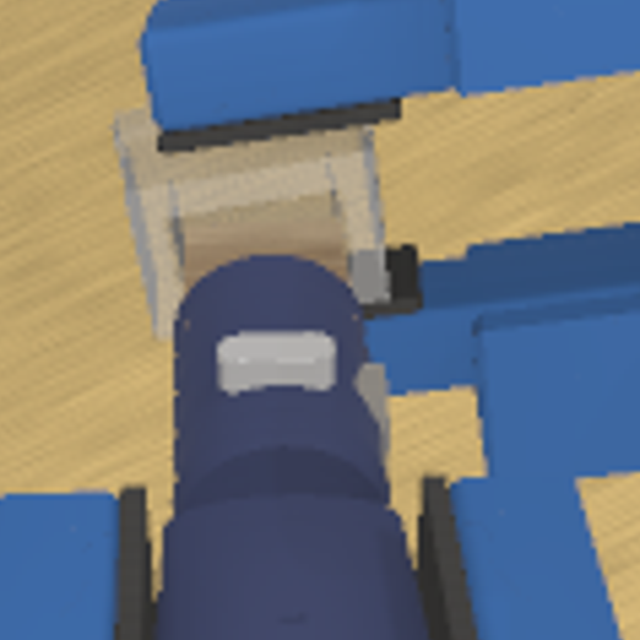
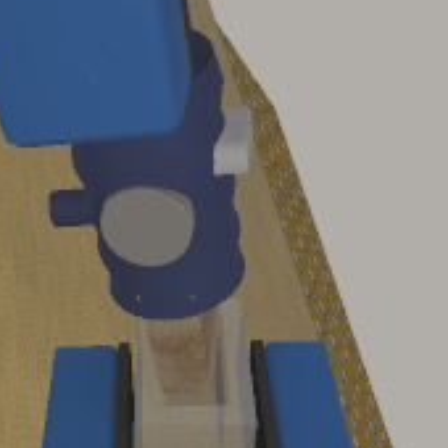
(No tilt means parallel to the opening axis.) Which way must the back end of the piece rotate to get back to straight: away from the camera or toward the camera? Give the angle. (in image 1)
Toward the camera, 9.0°
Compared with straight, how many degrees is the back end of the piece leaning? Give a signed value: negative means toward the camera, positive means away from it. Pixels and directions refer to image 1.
+9.0°
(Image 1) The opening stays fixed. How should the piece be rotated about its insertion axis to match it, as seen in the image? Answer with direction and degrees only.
counterclockwise 7.9 degrees
